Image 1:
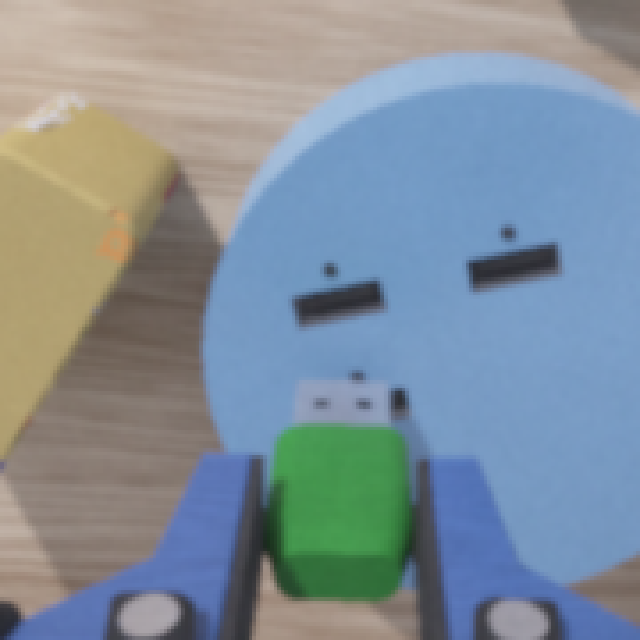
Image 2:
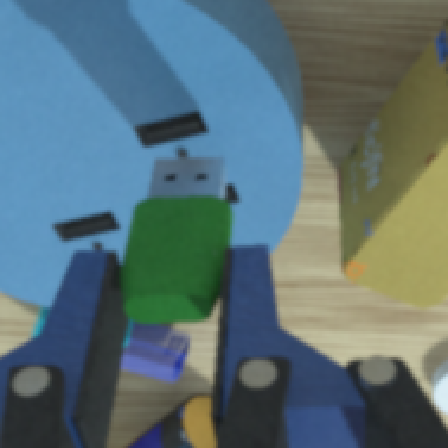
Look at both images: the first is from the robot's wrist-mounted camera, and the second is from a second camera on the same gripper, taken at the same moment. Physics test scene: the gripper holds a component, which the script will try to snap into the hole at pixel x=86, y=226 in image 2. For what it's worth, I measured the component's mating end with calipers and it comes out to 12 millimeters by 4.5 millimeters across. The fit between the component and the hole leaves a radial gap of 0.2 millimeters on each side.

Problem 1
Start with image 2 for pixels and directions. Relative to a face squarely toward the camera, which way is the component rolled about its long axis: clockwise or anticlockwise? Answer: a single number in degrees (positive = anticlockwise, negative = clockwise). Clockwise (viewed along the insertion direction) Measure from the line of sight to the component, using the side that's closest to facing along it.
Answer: 14
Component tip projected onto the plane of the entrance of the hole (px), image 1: (343, 378)
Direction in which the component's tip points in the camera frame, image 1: [-0.01, -0.30, 0.95]
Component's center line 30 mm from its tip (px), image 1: (338, 551)
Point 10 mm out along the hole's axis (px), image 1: (527, 300)

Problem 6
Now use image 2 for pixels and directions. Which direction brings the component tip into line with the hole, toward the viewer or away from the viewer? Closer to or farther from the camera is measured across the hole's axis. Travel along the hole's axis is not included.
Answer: Away

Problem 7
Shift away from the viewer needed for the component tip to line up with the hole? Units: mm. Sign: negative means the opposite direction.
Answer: 23
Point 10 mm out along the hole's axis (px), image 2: (76, 264)
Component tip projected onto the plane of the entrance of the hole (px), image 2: (193, 151)

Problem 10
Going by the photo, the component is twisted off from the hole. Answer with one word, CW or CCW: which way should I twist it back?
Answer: CCW
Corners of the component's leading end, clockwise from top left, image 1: (297, 379), (388, 380), (387, 410), (297, 409)
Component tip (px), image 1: (342, 395)
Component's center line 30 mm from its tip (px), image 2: (171, 291)

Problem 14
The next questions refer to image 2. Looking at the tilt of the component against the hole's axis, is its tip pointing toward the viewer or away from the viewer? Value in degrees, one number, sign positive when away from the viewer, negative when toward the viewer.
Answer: 1
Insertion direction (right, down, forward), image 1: [0.00, -0.28, 0.96]
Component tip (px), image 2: (191, 167)
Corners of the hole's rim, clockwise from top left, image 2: (50, 224), (110, 210), (122, 229), (62, 242)
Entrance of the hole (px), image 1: (514, 268)
